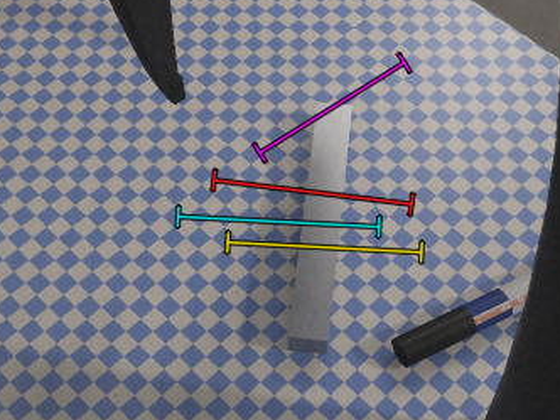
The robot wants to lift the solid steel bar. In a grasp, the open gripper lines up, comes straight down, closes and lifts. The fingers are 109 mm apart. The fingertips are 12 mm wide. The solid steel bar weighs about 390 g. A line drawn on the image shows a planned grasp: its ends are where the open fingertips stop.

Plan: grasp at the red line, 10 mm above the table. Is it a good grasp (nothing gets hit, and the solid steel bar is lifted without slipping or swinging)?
Yes.
